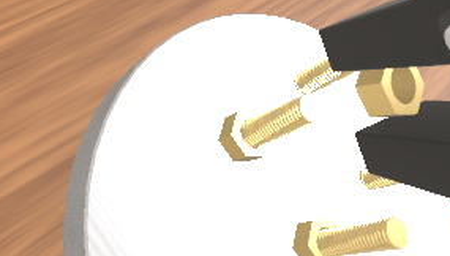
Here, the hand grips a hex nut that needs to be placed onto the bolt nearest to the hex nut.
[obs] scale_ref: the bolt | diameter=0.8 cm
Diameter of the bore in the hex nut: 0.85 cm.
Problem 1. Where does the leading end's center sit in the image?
(375, 88)

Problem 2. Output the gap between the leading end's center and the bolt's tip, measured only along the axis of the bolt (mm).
18.3 mm

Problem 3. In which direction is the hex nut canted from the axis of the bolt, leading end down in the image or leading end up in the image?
up

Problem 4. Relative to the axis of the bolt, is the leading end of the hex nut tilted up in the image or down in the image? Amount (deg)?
up, 12°

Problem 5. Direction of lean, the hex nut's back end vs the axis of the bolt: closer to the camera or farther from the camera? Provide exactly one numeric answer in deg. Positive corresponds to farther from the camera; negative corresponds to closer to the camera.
0

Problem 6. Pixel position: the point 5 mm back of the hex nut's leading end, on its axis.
(395, 85)

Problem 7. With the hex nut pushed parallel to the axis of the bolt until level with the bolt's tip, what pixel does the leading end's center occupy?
(318, 112)

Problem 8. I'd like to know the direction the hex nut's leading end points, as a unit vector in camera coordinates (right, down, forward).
[-0.53, 0.14, 0.84]

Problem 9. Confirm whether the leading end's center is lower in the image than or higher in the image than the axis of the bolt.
lower

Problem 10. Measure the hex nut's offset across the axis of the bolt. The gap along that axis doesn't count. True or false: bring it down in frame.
False

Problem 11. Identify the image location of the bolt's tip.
(311, 108)

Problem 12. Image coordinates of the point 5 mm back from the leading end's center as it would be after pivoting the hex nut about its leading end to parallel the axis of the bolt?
(394, 80)
